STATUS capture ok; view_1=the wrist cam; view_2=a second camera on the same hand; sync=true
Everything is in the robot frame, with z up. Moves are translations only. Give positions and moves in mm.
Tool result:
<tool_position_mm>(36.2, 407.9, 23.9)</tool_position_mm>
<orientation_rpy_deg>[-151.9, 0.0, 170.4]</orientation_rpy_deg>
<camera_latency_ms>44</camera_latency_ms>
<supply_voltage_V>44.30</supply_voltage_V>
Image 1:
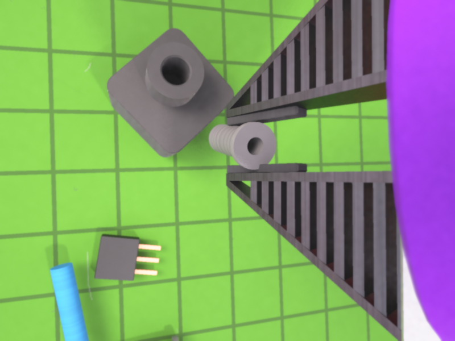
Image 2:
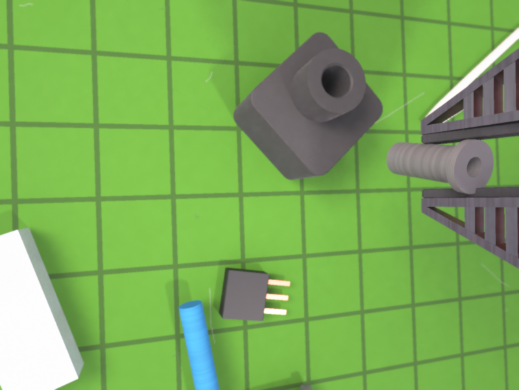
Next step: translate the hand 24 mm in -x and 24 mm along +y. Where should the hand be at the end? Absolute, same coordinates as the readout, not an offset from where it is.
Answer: (12.2, 431.9, 23.9)

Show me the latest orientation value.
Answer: [-151.9, 0.0, 170.4]
